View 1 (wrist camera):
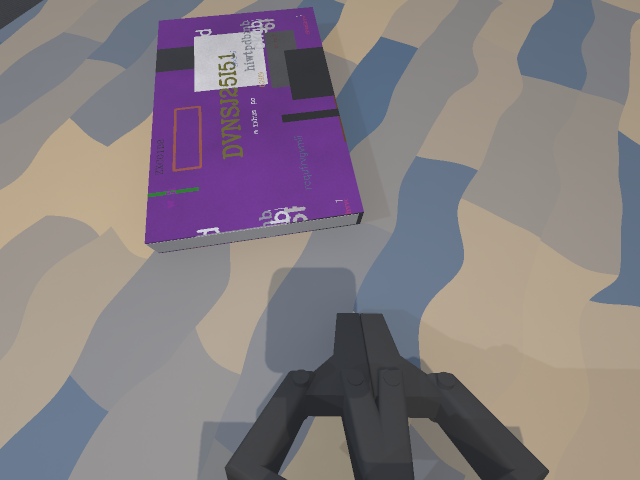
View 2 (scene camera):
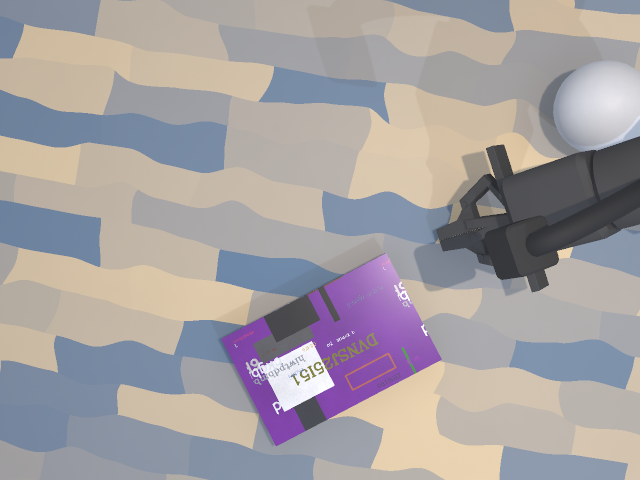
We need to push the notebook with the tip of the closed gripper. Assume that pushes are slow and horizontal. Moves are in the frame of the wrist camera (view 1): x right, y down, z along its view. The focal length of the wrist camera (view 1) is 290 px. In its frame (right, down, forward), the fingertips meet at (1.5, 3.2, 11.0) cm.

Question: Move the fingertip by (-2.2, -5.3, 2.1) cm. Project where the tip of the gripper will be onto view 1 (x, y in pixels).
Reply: (304, 192)

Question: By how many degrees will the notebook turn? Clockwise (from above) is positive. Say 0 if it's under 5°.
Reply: 0

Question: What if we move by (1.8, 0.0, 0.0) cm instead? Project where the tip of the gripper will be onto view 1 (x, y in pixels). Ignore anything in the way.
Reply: (405, 322)
